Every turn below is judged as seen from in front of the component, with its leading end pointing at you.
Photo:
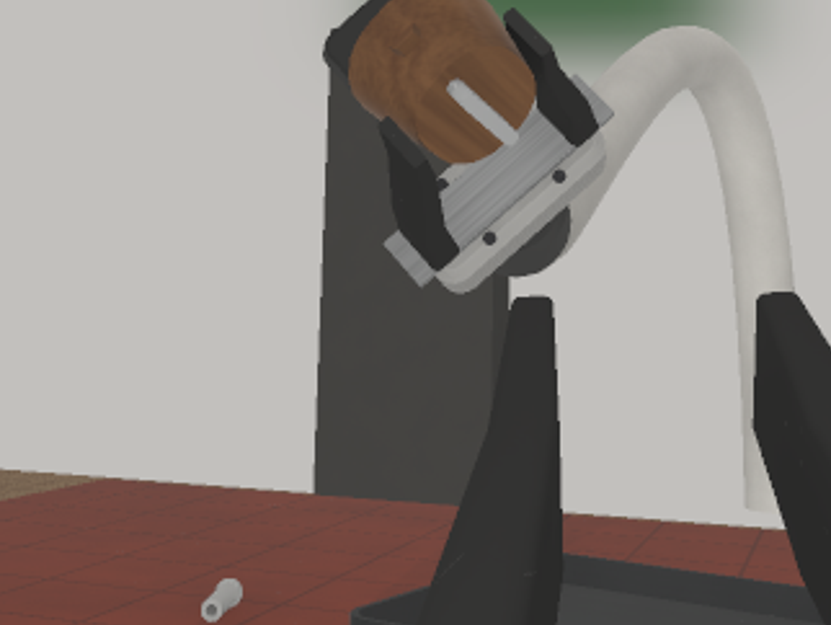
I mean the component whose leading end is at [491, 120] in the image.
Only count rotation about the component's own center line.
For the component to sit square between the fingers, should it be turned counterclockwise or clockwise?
Clockwise
